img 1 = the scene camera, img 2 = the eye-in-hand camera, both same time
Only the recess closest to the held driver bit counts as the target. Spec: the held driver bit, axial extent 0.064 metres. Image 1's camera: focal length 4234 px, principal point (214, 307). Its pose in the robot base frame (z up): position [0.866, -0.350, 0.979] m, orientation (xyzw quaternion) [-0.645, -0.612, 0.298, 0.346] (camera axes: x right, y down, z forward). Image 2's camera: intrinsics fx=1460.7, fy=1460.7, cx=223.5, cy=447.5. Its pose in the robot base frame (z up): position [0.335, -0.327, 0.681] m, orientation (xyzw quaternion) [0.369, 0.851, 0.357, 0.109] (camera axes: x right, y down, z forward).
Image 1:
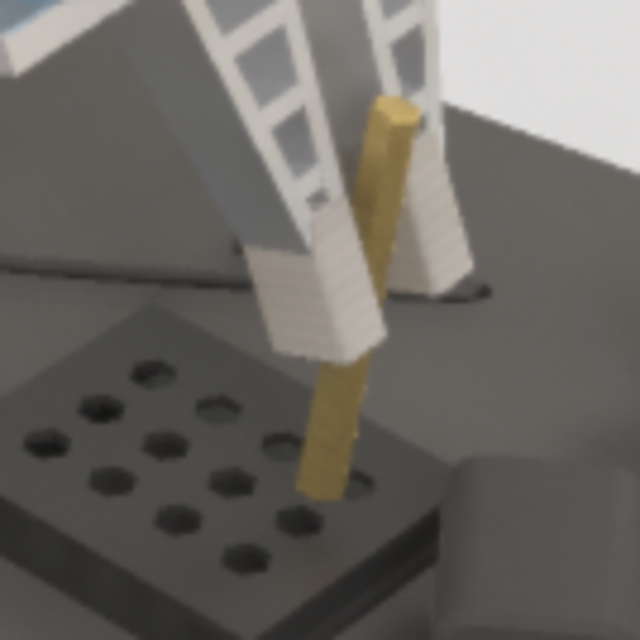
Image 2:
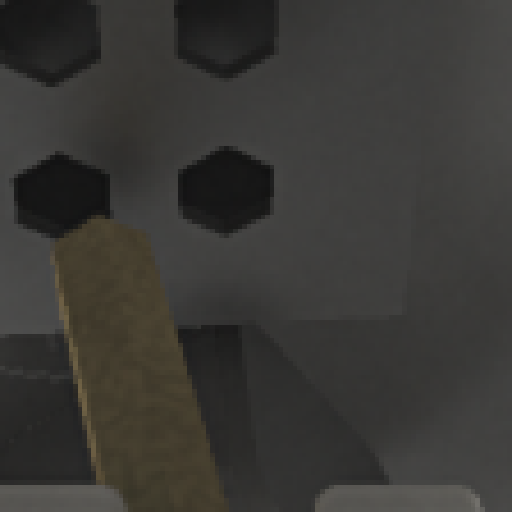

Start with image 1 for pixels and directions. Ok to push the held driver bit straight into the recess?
No. Tilt the held driver bit's rear end 6° to the left and 5° nearer to the camera, pivoting on its tip. Move the held driver bit 2.7 mm to the left and 1.2 mm nearer to the camera. Then guide it straight in.
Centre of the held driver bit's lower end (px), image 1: (319, 489)
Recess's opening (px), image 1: (299, 521)
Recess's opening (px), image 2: (62, 199)
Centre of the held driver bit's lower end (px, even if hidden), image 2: (100, 256)
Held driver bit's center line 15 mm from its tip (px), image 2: (135, 397)
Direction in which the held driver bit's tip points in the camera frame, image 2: [-0.21, -0.70, 0.68]
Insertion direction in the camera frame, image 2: [-0.08, -0.69, 0.72]
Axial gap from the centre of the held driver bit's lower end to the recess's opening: 5.2 mm
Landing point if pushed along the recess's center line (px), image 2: (98, 214)
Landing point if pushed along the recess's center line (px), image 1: (318, 517)
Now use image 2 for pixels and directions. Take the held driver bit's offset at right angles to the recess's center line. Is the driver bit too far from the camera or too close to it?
Too far from the camera, by 1.3 mm.
